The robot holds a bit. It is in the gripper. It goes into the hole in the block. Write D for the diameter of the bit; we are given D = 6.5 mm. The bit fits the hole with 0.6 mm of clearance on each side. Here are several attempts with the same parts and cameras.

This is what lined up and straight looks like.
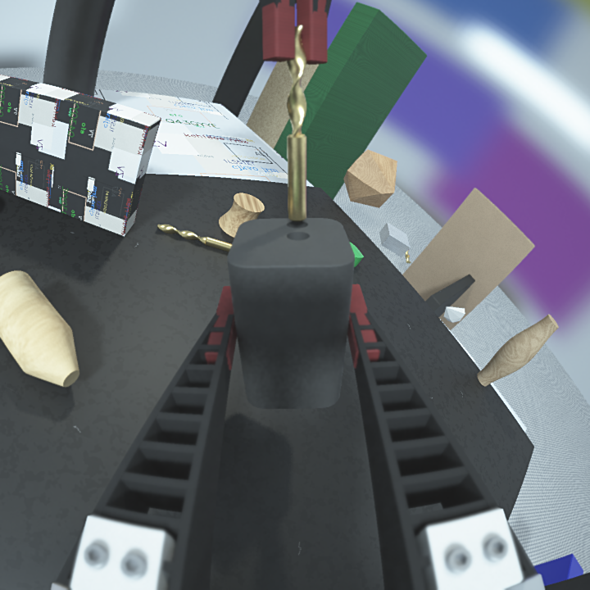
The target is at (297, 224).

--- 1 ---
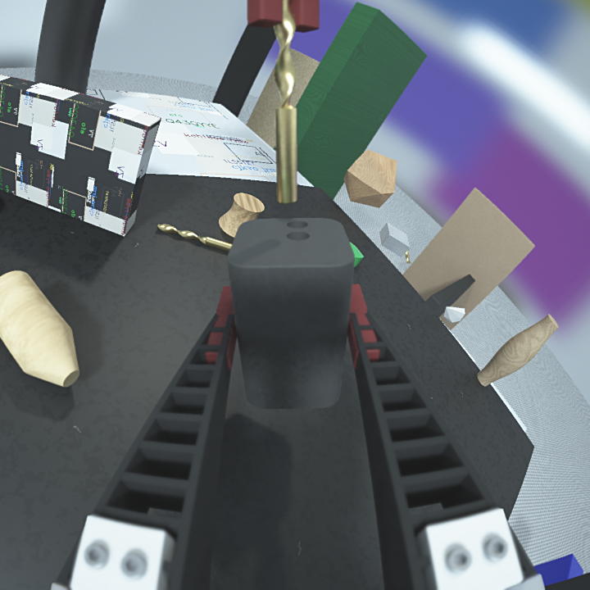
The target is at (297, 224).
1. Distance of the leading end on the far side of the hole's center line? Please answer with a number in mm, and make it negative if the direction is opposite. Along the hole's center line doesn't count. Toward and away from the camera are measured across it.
-10.7
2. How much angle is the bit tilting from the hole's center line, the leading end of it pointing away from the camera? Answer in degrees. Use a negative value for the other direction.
0
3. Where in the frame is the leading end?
(287, 201)
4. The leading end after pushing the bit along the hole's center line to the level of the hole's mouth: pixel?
(287, 235)
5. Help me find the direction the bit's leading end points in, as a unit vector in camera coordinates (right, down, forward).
[0.01, 0.84, 0.54]
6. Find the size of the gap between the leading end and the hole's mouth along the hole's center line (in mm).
11.9
